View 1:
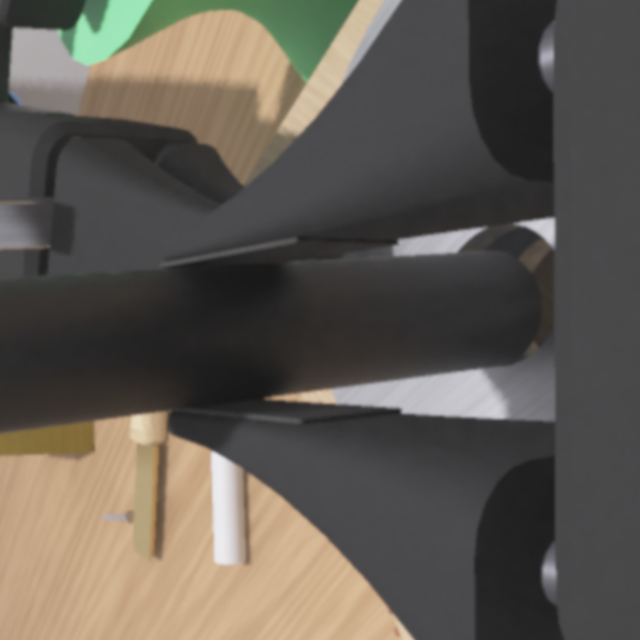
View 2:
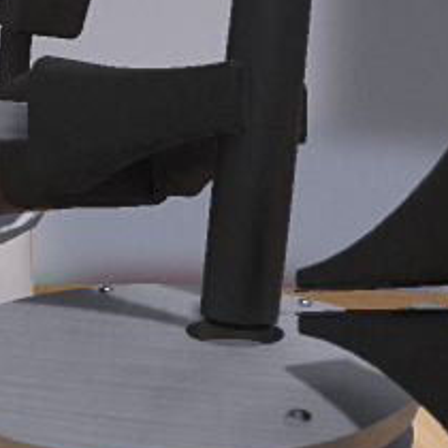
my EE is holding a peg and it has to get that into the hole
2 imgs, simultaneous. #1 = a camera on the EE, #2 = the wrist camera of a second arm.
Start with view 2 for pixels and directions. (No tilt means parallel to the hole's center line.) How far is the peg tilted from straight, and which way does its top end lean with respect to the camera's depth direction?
5 degrees, top end away from the camera
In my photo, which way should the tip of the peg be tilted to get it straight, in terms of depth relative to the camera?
Away from the camera
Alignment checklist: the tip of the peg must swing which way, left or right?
right
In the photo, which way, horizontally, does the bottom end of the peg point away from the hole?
Left
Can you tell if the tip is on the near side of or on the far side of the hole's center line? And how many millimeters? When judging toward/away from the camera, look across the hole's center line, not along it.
2.3 mm to the far side
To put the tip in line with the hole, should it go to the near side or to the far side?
near side
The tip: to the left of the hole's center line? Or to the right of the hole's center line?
right
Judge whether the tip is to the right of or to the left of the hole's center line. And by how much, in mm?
0.7 mm right
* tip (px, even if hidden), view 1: (496, 308)
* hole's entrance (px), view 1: (496, 296)
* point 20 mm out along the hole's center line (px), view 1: (405, 291)
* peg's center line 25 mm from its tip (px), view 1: (381, 319)
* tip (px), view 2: (238, 324)
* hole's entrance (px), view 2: (235, 331)
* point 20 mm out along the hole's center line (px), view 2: (238, 249)
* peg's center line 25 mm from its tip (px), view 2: (248, 222)
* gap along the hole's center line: 1.1 mm
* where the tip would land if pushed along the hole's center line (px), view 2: (238, 328)
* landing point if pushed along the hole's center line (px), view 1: (501, 308)
